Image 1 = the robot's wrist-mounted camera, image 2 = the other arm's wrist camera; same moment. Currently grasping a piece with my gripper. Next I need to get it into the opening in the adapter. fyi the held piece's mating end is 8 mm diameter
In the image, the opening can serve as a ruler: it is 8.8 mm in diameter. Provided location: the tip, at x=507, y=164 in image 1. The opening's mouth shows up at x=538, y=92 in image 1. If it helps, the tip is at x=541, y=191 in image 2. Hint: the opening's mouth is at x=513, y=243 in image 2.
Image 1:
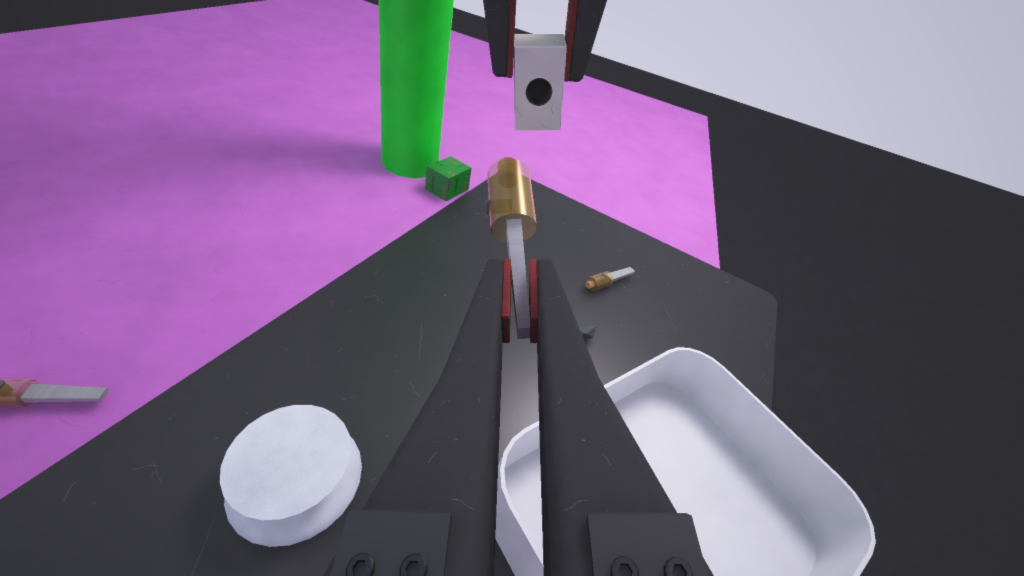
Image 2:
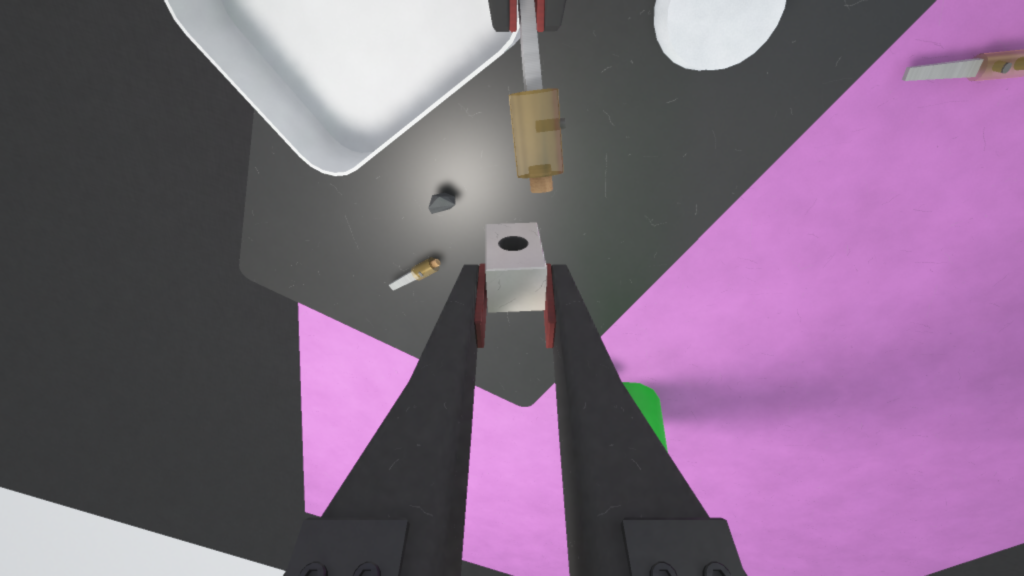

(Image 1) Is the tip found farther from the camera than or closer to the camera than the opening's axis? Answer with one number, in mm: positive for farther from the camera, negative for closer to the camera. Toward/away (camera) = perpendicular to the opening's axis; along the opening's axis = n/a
24.6
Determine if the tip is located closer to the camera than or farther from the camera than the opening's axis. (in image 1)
Farther
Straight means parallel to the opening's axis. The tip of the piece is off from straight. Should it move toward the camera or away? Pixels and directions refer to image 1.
away
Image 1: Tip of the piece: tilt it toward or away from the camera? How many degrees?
Away, 15°
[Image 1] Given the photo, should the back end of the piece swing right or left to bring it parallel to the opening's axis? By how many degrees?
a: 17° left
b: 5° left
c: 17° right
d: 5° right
b
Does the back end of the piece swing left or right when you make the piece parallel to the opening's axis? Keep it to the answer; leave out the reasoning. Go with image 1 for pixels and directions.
Left
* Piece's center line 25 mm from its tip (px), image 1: x=512, y=212
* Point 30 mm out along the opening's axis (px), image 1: x=541, y=127
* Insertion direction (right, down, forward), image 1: [0.01, -0.71, 0.71]
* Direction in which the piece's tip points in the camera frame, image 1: [-0.08, -0.86, 0.50]
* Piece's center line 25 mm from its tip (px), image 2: x=535, y=116
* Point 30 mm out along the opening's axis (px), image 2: x=512, y=148
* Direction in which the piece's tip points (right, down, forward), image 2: [0.11, 0.92, 0.37]
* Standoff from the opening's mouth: 6.9 mm
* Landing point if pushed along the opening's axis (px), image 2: x=541, y=208
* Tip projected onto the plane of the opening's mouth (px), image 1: x=507, y=155
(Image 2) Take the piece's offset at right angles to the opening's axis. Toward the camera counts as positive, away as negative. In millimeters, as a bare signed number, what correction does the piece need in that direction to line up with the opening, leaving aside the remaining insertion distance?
25.7
